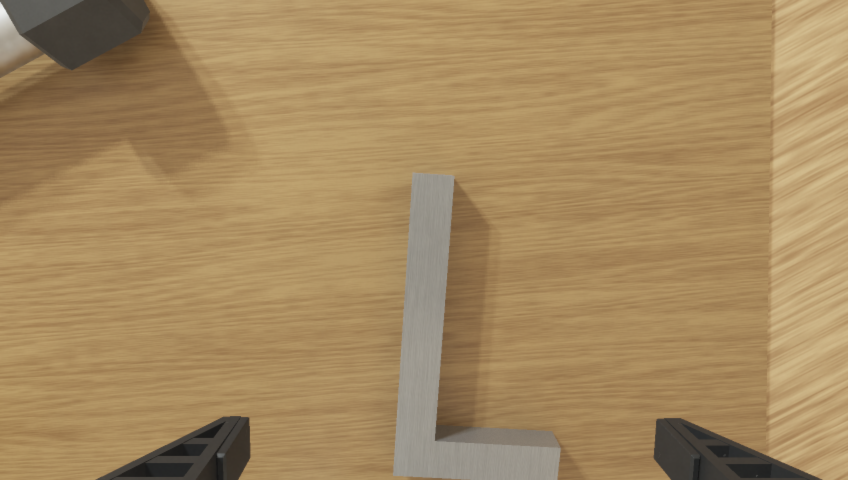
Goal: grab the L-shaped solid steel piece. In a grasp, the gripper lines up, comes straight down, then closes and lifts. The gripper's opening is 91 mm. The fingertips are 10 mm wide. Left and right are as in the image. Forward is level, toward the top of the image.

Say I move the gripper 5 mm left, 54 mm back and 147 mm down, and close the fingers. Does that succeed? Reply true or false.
true

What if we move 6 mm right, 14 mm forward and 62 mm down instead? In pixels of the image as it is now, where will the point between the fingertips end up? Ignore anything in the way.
(457, 305)

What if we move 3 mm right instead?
(467, 437)

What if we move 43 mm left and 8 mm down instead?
(272, 422)

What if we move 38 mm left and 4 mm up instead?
(280, 448)

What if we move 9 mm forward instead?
(454, 401)
